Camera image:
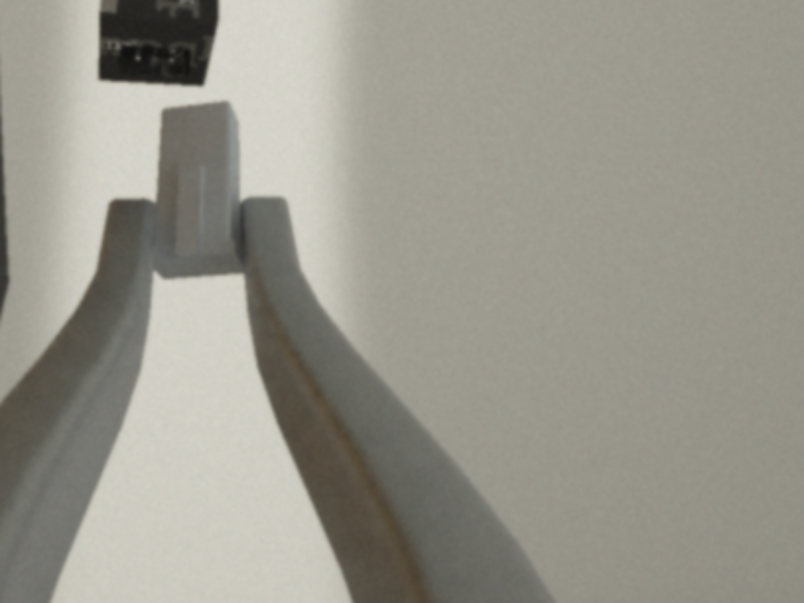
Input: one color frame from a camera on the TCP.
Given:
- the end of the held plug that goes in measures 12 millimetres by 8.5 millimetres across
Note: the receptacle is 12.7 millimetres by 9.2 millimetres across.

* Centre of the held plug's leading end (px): [200, 115]
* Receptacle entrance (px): [155, 61]
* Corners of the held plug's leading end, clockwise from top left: [160, 107], [229, 98], [240, 123], [174, 131]
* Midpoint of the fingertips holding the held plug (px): [198, 218]
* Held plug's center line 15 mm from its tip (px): [199, 198]
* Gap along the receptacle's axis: 1.04 cm
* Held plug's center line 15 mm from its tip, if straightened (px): [201, 198]
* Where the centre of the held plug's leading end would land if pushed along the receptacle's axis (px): [200, 64]
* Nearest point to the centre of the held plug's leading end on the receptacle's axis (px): [153, 112]
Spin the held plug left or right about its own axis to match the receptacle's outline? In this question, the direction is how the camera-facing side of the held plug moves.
Right
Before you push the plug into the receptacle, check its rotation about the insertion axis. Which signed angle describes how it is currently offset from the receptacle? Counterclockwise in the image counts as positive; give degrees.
+21°
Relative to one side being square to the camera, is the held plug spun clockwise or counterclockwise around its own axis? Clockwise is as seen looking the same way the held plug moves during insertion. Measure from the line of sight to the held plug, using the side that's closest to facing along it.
Counterclockwise
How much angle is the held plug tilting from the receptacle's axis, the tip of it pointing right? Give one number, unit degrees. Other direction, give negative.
1
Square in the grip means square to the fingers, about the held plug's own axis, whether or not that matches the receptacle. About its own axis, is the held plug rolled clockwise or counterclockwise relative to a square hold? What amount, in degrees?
15° counterclockwise
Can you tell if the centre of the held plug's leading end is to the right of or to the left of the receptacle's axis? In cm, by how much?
0.81 cm right
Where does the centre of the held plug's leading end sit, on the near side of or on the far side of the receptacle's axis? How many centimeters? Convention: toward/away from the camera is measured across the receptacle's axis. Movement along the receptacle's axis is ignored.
0.08 cm to the far side
